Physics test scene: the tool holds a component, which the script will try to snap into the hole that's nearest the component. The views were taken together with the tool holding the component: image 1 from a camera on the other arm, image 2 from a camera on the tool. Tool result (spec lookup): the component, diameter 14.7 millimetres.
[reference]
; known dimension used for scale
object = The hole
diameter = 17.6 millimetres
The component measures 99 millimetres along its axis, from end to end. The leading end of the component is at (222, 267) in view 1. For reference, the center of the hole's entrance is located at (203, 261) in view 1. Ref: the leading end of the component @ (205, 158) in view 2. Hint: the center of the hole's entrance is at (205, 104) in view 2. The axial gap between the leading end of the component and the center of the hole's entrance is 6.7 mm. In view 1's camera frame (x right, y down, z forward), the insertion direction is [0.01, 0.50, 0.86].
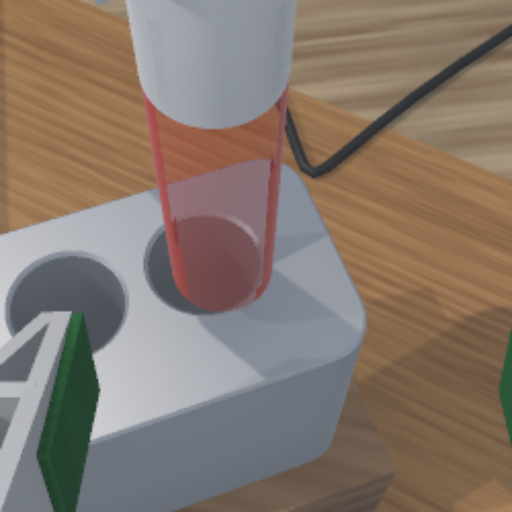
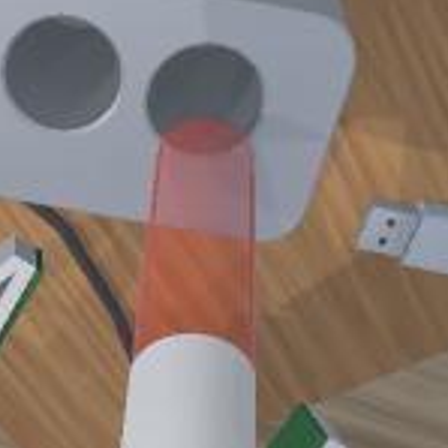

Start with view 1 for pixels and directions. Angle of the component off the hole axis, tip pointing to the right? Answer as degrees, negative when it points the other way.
1

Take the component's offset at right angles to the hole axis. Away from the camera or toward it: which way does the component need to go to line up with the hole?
away

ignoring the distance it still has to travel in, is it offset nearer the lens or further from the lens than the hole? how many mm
nearer the lens, 4.9 mm

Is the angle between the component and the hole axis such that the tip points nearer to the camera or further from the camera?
Further

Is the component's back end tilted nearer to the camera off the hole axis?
Yes
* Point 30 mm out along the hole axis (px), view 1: (197, 145)
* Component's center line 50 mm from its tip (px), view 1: (214, 61)
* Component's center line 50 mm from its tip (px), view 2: (192, 384)
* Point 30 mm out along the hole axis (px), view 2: (212, 201)
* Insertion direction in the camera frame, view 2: [0.06, -0.65, 0.76]
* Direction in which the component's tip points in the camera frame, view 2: [0.11, -0.70, 0.70]
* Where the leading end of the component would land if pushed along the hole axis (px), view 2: (204, 138)
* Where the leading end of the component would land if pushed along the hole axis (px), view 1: (222, 288)
